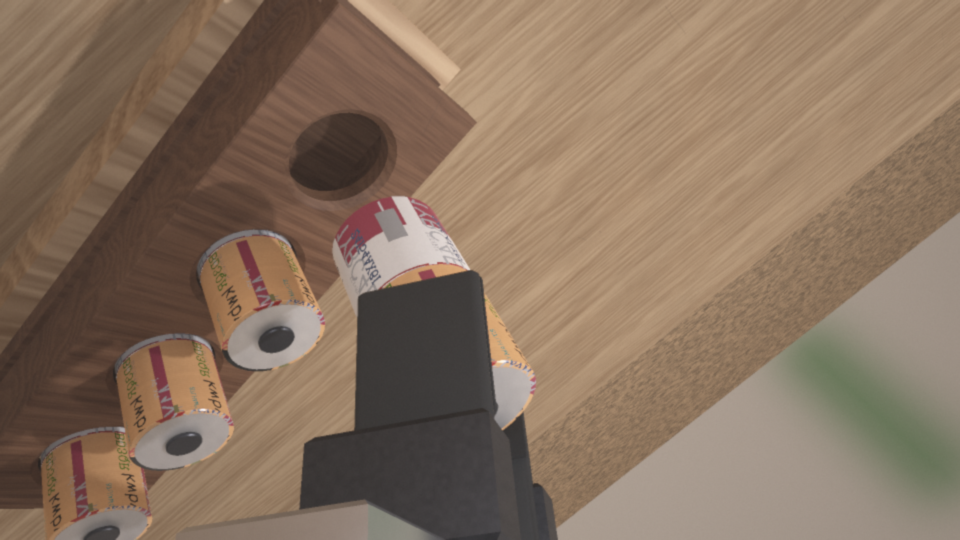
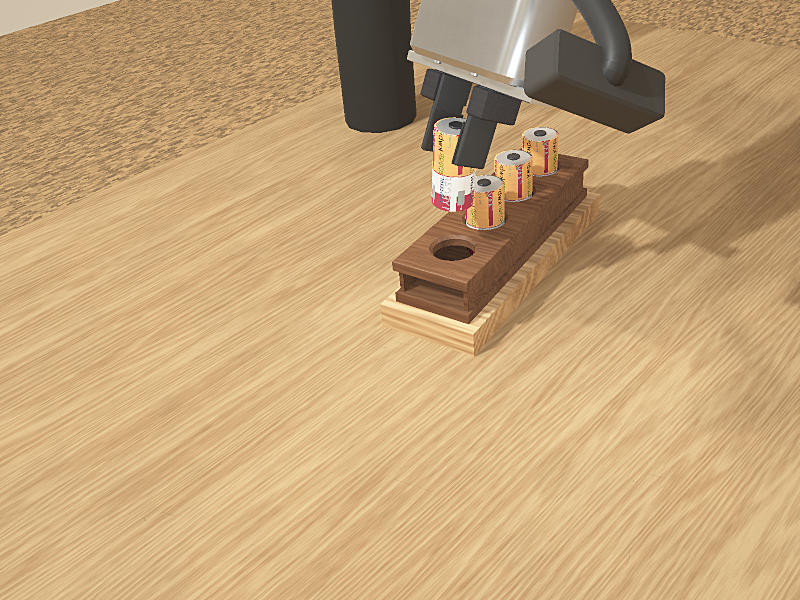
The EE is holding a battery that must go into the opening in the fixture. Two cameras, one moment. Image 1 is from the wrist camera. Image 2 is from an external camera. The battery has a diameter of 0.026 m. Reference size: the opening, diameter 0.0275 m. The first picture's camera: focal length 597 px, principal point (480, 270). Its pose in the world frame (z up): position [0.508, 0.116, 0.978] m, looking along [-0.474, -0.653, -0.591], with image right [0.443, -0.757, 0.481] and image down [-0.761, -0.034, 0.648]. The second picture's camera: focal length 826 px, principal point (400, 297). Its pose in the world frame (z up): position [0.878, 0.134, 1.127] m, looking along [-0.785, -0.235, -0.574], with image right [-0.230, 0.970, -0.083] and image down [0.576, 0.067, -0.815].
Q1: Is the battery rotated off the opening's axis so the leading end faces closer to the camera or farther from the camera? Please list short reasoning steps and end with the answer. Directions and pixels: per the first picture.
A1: Leading end at (387, 241)
10 mm back along its center line: (401, 269)
If it were straight, that would be at (404, 269)
The difference has a component of 1.9 px closer to the camera
At about 2.9 px/mm, that's 1.9 / 2.9 = 0.7 mm
Its tail end leans asin(0.7 / 10) = 4° that way, so its leading end points farther from the camera
Final answer: farther
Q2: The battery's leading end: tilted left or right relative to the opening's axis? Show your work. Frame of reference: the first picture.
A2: Leading end at (387, 241)
10 mm back along its center line: (401, 269)
If it were straight, that would be at (404, 269)
The difference has a component of 2.9 px left
At about 4.49 px/mm, that's 2.9 / 4.49 = 0.6 mm
Its tail end leans asin(0.6 / 10) = 3° that way, so its leading end points right
Final answer: right
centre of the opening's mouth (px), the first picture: (342, 163)
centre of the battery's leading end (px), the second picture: (452, 201)
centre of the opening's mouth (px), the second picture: (453, 247)
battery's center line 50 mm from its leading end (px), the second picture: (456, 126)
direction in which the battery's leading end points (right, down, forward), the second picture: [-0.01, 0.81, 0.59]
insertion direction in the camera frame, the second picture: [0.08, 0.81, 0.57]
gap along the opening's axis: 33.0 mm
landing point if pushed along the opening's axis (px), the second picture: (454, 246)
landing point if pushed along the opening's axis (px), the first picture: (339, 165)
